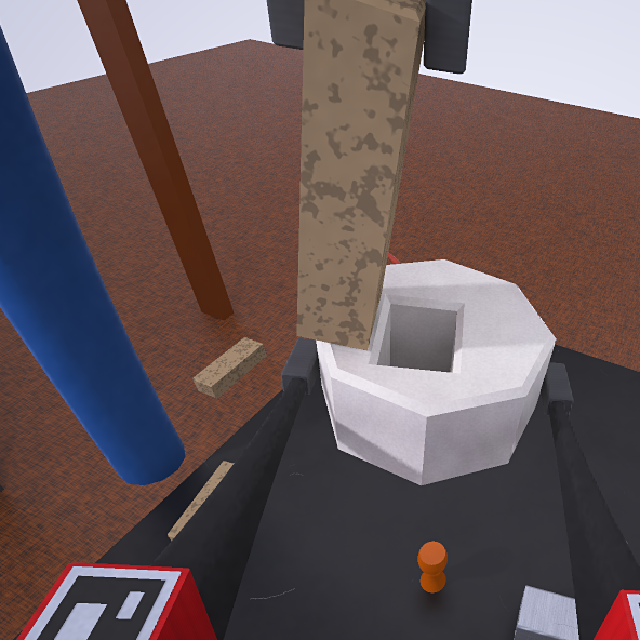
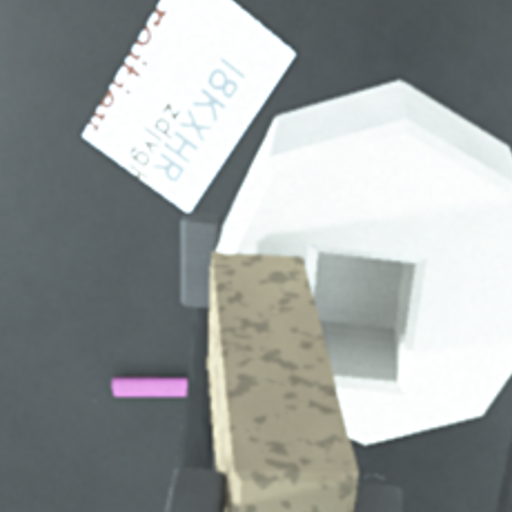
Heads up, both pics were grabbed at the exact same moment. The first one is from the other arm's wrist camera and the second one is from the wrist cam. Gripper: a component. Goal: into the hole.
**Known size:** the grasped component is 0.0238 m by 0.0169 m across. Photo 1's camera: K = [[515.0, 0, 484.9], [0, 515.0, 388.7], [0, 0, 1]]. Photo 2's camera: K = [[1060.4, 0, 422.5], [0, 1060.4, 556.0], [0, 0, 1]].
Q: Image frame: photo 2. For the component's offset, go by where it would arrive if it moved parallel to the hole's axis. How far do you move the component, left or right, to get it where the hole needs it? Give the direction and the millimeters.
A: 20.5 mm right
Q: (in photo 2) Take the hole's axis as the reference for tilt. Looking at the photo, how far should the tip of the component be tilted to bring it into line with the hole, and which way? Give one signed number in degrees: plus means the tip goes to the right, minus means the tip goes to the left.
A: 8°
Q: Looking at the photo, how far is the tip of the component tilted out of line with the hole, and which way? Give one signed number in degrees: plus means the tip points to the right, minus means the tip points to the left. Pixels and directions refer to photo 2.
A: -8°
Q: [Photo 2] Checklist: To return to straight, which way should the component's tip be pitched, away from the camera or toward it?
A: The tip should be pitched 2° away from the camera.
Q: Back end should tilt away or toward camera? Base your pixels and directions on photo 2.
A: toward
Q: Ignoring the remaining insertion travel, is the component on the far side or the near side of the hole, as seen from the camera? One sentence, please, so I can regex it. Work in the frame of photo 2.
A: It is on the near side.
